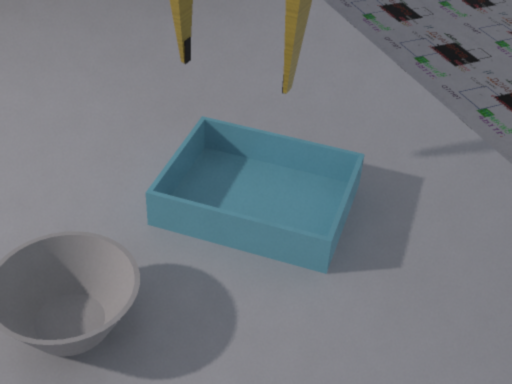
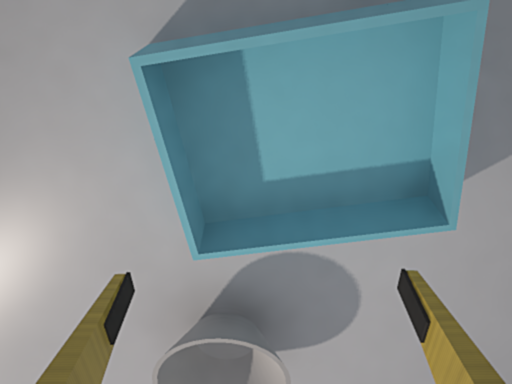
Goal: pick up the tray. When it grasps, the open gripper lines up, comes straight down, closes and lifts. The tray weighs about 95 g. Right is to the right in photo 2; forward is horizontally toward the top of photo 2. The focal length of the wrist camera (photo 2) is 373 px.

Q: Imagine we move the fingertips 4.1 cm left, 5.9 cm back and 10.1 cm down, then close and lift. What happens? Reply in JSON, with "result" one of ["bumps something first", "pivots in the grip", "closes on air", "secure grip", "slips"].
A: {"result": "bumps something first"}
